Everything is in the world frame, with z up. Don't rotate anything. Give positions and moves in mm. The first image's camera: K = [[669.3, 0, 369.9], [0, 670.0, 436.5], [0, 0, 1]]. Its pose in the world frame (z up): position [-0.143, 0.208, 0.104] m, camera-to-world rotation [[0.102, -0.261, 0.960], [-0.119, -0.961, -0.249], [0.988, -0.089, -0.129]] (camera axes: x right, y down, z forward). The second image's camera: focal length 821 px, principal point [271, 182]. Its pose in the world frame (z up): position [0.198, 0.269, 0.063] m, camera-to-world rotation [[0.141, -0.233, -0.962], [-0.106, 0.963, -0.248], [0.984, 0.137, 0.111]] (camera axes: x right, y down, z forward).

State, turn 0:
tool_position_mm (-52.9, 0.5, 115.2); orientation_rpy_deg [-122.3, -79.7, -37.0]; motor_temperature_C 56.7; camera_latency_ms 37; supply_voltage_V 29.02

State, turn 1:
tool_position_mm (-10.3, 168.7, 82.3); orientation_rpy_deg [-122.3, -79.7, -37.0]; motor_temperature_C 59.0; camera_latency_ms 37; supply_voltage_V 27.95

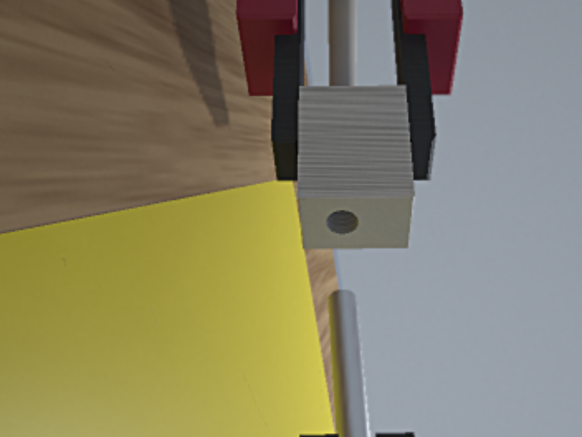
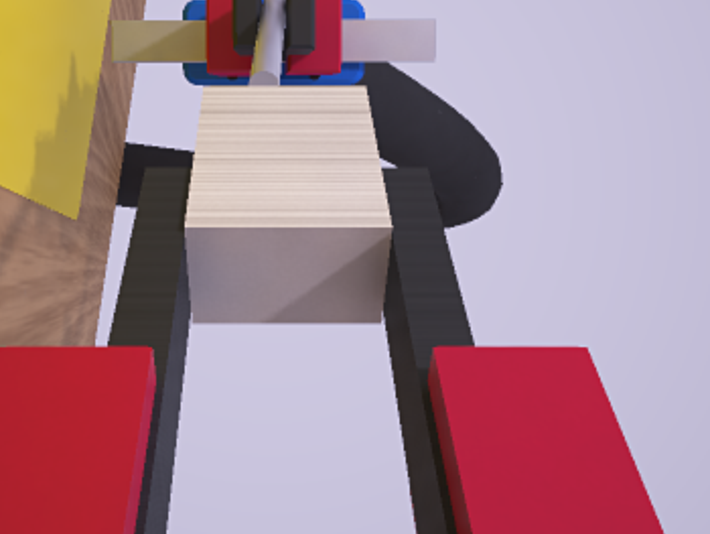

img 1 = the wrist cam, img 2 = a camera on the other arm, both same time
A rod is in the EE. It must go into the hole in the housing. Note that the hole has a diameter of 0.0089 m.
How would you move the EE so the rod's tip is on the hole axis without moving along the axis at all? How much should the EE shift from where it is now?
(4.7, -3.9, -0.7)
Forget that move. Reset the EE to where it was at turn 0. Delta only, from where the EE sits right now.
(-42.6, -168.2, 32.9)
